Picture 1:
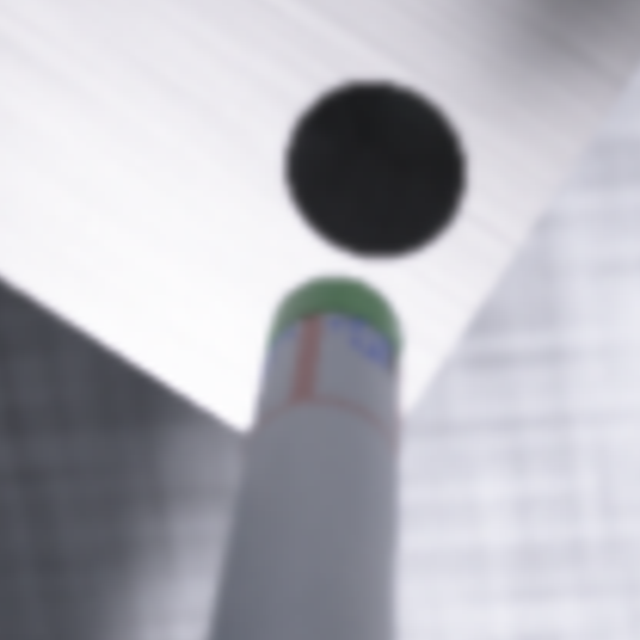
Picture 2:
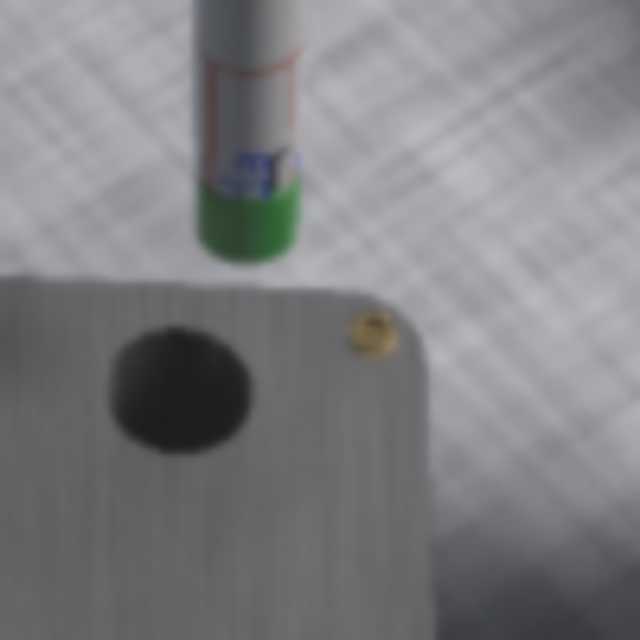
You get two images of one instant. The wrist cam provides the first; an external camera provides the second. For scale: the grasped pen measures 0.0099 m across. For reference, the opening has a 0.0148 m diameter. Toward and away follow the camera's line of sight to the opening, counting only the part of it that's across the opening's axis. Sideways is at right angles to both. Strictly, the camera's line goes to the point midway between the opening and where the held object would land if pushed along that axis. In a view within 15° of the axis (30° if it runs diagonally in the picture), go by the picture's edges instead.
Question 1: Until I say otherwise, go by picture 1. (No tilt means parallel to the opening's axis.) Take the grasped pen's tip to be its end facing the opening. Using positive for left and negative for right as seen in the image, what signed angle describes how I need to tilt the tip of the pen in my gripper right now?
-6°
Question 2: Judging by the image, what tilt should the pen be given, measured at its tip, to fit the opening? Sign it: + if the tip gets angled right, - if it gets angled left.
6°
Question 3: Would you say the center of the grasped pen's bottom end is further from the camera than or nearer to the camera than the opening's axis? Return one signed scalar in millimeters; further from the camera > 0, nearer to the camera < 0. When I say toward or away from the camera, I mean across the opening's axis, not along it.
+5.1
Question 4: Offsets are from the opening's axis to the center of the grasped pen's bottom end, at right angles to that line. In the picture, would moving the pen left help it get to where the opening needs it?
Yes
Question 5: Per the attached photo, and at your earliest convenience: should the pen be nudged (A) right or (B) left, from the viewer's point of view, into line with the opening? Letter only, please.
B
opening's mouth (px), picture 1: [375, 171]
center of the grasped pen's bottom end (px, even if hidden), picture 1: [335, 335]
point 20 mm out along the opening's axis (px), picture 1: [334, 241]
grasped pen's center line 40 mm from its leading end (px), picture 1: [311, 556]
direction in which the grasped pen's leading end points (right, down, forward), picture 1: [-0.02, -0.38, 0.93]
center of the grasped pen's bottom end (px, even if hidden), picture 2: [246, 232]
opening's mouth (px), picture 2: [178, 390]
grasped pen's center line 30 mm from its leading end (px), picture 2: [249, 12]
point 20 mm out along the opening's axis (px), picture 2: [191, 280]
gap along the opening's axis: 23.0 mm
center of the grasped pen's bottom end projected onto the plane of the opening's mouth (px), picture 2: [228, 361]
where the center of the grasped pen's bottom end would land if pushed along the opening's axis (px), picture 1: [382, 246]
